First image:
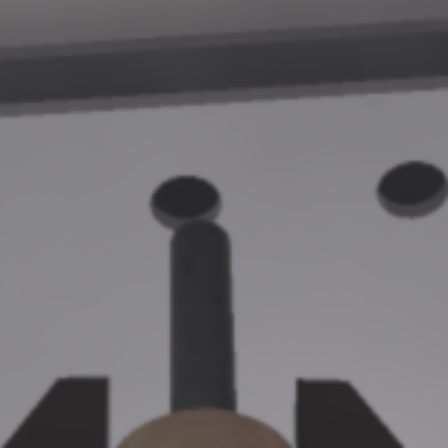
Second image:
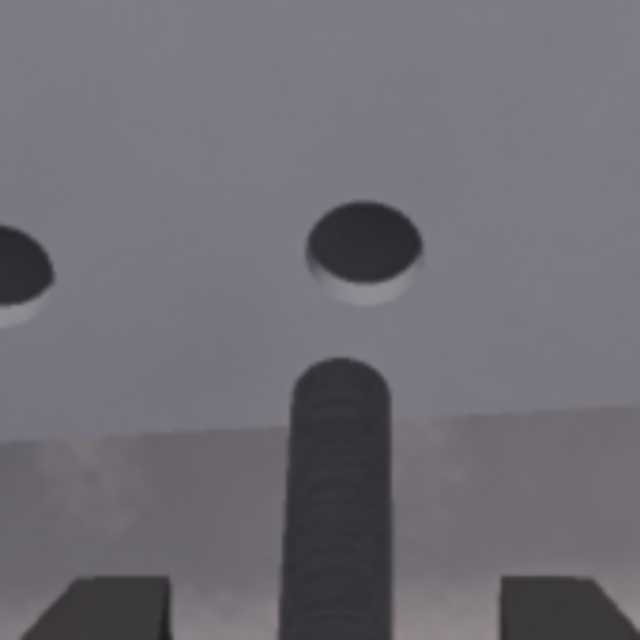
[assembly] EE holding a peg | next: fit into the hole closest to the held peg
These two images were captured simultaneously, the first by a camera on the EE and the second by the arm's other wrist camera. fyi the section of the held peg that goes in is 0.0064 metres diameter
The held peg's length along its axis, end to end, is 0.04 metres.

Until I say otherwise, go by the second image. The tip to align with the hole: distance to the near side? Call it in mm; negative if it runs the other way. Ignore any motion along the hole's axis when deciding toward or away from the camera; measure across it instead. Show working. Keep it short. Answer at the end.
The second image: tip at x=341, y=393, hole at x=364, y=253
The first image: tip at x=200, y=239, hole at x=185, y=204
Let g be the gap along the axis, d the offset away from the second image's camera, and s the offset to the right in the second image
s ≈ -1.1 mm
In the second image it looks 8.8 mm out along the axis: 0.53 g + 0.85 d + 0.01 s = 8.8
In the first image it looks 3.8 mm out along the axis: 0.61 g - 0.79 d - 0.06 s = 3.8
Solving: g = 10.8 mm, d = 3.6 mm
=> 3.6
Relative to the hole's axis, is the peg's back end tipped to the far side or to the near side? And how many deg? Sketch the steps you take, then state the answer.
If it were straight, the peg would be seen about 35° from end-on
It's seen about 36° from end-on
Its back end leans 36 - 35 = 1° to the far side, so its tip points to the near side
=> Far side, 1°
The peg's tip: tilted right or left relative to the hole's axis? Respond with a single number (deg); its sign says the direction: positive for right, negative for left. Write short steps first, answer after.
Tip at x=341, y=393
20 mm back along its center line: x=336, y=611
If it were straight, that would be at x=330, y=609
The difference has a component of 5.4 px right
At about 17.97 px/mm, that's 5.4 / 17.97 = 0.3 mm
Its back end leans asin(0.3 / 20) = 1° that way, so its tip points left
=> -1
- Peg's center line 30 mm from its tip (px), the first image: x=203, y=443
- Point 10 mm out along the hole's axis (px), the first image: x=187, y=261
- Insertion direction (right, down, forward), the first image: [0.00, -0.56, 0.83]
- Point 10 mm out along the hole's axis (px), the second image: x=361, y=338
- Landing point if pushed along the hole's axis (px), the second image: x=346, y=299
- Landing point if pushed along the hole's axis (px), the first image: x=198, y=178
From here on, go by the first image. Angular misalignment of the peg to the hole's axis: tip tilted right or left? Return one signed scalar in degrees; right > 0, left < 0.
1
